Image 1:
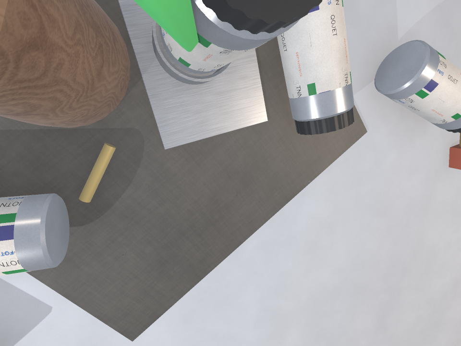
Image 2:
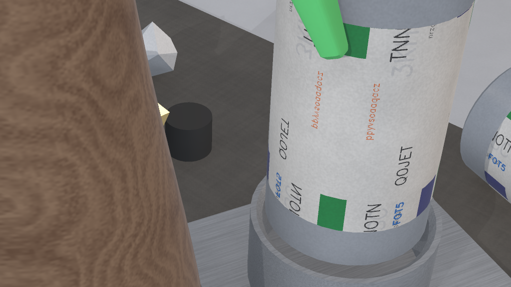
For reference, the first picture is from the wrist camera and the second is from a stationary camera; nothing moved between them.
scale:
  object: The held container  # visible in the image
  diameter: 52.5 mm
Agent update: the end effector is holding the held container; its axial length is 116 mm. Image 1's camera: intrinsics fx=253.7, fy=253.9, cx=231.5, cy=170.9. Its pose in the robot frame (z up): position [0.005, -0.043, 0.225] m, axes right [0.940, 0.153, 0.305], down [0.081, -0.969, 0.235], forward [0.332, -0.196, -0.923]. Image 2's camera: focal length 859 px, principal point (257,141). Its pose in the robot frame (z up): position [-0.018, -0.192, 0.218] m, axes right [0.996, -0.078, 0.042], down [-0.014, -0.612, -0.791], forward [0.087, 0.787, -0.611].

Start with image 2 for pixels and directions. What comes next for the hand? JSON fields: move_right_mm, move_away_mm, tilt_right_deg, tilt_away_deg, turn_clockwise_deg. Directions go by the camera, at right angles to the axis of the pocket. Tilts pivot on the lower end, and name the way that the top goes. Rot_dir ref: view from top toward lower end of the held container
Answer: {"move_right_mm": 0.3, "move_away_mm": 0.0, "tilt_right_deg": 0, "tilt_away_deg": 0, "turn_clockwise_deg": 0}
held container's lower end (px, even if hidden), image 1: (198,34)
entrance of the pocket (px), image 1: (198,35)
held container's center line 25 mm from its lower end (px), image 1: (205,24)
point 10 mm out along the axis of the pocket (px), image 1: (201,31)
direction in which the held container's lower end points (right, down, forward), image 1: [-0.30, -0.23, 0.92]
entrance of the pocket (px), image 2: (345,212)
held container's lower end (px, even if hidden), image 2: (345,211)
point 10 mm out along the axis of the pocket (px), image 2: (349,189)
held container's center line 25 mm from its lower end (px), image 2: (353,151)
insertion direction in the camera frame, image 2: [-0.04, 0.79, 0.61]
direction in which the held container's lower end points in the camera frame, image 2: [-0.04, 0.79, 0.61]
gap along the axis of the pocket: 0.3 mm
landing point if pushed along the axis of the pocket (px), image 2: (344,212)
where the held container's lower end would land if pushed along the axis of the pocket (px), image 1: (198,34)
